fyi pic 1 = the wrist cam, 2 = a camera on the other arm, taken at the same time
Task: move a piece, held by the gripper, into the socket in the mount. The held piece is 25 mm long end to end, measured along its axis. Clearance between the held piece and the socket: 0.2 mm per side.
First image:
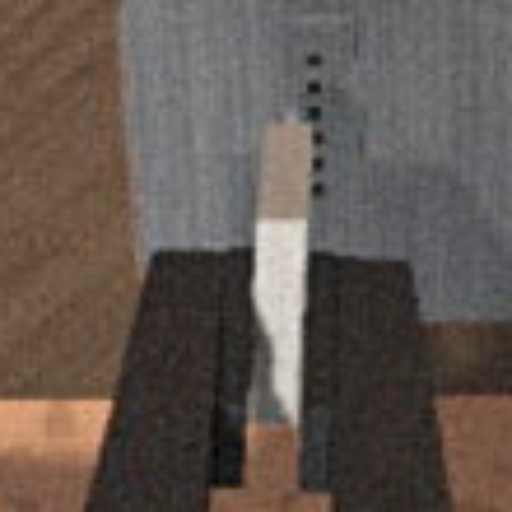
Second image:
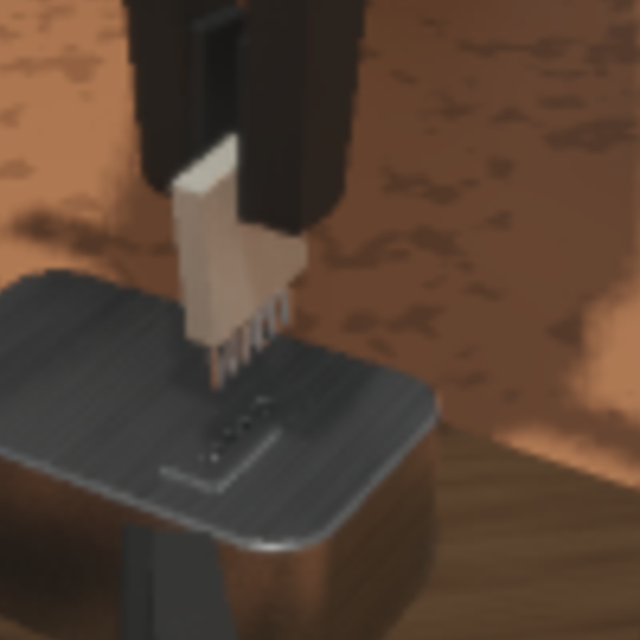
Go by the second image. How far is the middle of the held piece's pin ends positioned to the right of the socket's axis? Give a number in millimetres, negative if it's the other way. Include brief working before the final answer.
Leading end at (252, 352), socket at (237, 429)
Gap along the axis ≈ 10.7 mm
Pushed straight in, it lands at (252, 437)
Its miss has a component of 14.4 px to the right
Scale that way ≈ 9.28 px/mm
Offset = 14.4 / 9.28 = 1.6 mm
Final answer: +1.6
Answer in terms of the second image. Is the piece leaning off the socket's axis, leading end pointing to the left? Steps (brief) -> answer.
Leading end at (252, 352)
20 mm back along its center line: (239, 191)
If it were straight, that would be at (251, 180)
The difference has a component of 12.6 px to the left
At about 10.17 px/mm, that's 12.6 / 10.17 = 1.2 mm
Its tail end leans asin(1.2 / 20) = 3° that way, so its leading end points to the right
Final answer: No
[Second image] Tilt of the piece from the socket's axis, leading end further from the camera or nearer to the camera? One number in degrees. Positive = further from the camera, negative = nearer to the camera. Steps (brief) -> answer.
If it were straight, the piece would be seen about 58° from end-on
It's seen about 52° from end-on
Its tail end leans 58 - 52 = 6° nearer to the camera, so its leading end points further from the camera
Final answer: +6
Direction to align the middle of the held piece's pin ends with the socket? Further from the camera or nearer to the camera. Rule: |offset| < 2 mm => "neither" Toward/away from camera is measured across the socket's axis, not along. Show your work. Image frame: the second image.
The second image: leading end at (252, 352), socket at (237, 429)
The first image: leading end at (287, 185), socket at (315, 126)
Let g be the gap along the axis, d the offset away from the second image's camera, and s the offset to the right in the second image
s ≈ 1.6 mm
In the second image it looks 8.0 mm out along the axis: 0.83 g + 0.56 d = 8.0
In the first image it looks -2.1 mm across the axis (right is positive): 0.56 d - 0.83 s = -2.1
Solving: g = 10.6 mm, d = -1.4 mm
Final answer: neither
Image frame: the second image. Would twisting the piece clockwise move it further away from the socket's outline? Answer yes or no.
Yes
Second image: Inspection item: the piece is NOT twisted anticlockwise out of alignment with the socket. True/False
True
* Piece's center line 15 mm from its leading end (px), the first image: (282, 265)
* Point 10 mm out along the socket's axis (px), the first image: (314, 185)
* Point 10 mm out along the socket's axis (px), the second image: (237, 350)
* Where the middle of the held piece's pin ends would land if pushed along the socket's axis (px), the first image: (291, 122)
